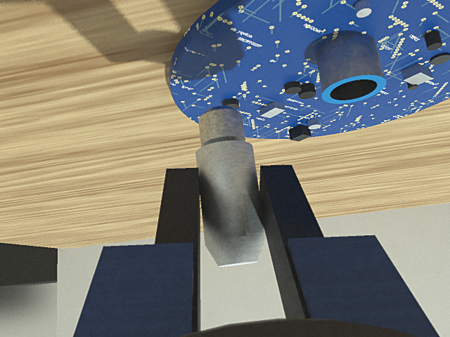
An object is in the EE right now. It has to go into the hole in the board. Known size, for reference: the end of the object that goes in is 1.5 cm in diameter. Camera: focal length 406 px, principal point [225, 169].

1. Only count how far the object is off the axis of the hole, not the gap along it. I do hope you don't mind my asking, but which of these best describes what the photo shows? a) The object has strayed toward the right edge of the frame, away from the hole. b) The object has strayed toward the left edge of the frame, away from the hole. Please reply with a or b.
b
